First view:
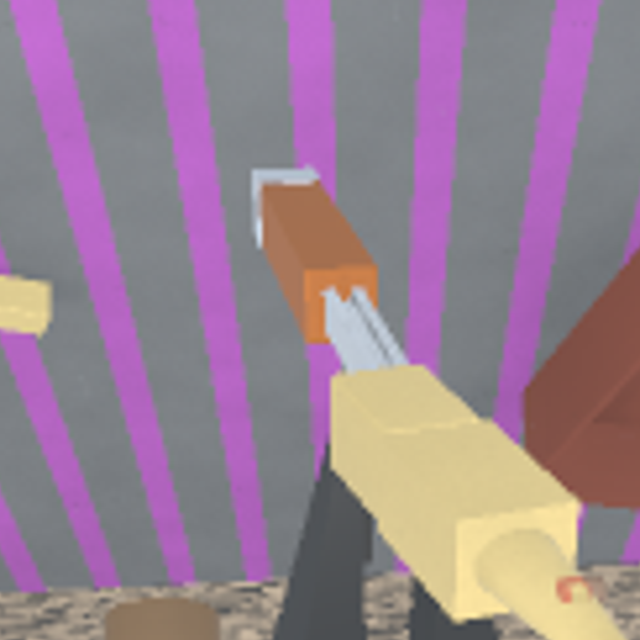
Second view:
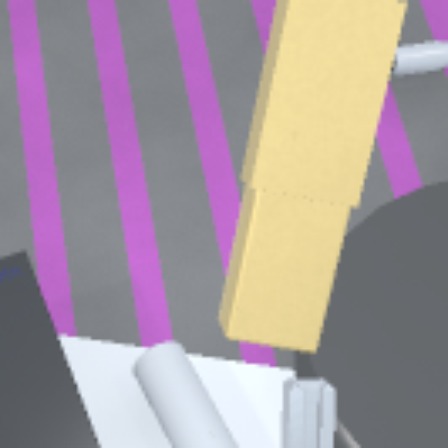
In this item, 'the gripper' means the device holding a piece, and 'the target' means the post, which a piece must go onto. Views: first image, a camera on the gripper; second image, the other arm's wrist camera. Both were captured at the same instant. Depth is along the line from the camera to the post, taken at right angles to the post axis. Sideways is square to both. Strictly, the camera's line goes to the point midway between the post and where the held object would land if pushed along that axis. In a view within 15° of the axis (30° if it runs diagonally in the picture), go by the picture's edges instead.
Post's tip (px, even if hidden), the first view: [412, 431]
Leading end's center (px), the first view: [376, 416]
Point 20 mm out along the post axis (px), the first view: [446, 493]
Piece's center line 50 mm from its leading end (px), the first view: [573, 621]
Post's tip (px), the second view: [309, 379]
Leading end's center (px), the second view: [265, 336]
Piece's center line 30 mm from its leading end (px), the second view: [324, 70]
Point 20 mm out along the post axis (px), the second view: [314, 204]
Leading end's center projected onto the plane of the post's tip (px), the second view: [264, 374]
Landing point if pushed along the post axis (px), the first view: [369, 403]
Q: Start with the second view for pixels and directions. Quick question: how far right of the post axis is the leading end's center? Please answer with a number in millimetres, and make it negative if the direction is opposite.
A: -5.3
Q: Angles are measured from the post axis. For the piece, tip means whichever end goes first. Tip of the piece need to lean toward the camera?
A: Yes
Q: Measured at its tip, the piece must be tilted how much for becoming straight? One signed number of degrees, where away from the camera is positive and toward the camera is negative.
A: -2°
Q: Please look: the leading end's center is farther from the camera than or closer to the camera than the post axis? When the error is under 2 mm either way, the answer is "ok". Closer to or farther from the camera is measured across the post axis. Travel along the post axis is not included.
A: Farther
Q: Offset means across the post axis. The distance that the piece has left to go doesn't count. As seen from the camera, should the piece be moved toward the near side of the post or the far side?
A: near
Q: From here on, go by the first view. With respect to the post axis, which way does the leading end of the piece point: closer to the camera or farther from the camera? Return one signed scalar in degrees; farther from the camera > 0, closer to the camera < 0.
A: -8
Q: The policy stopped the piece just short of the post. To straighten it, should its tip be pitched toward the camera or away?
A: Its tip should be pitched away from the camera.
